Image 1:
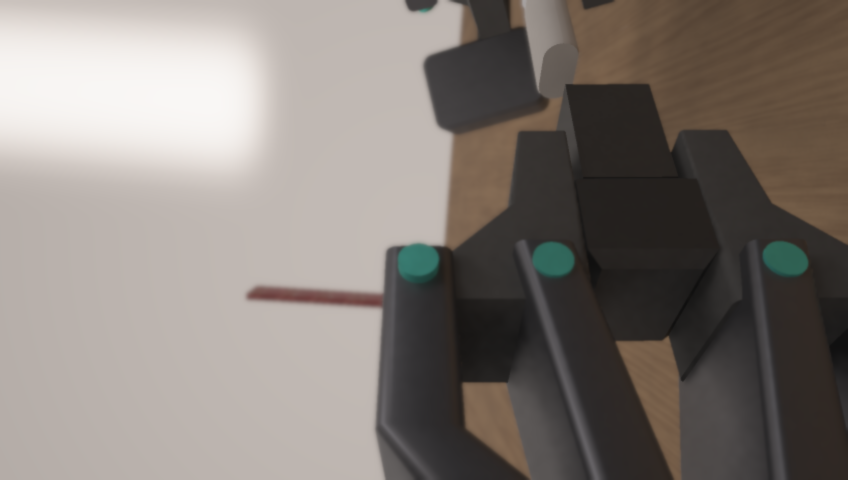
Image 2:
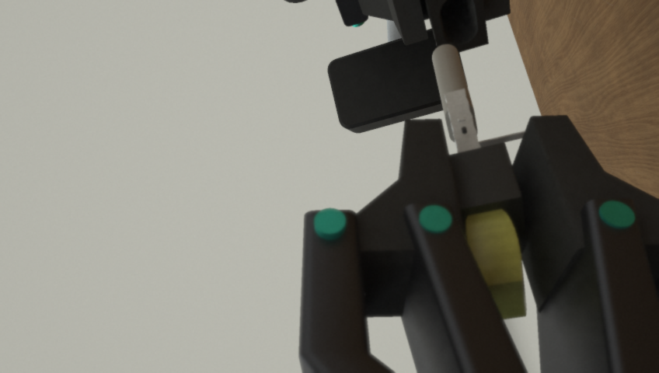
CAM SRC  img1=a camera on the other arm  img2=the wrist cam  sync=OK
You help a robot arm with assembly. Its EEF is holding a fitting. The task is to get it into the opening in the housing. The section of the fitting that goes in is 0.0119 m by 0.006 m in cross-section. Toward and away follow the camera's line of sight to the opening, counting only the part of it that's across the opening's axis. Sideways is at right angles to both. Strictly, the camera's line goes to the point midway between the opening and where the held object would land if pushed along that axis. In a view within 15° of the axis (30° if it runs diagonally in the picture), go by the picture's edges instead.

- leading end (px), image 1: (558, 72)
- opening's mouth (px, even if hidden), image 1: (595, 129)
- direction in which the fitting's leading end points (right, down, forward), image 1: [0.01, 0.80, -0.61]
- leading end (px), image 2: (446, 63)
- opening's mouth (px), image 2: (458, 21)
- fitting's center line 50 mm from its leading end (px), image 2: (490, 239)
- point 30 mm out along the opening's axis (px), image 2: (486, 102)
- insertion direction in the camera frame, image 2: [-0.02, -0.77, 0.64]
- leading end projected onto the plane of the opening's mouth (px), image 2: (439, 39)
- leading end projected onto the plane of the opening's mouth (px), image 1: (565, 112)

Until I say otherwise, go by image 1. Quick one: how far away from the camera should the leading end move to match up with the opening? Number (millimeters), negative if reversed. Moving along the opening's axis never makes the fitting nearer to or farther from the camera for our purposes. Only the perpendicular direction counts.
5.0

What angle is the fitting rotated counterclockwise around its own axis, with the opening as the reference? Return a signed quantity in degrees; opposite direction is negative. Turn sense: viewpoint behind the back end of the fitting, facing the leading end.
-0.1

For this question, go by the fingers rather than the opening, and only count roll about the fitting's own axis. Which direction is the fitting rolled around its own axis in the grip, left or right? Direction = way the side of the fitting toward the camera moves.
right
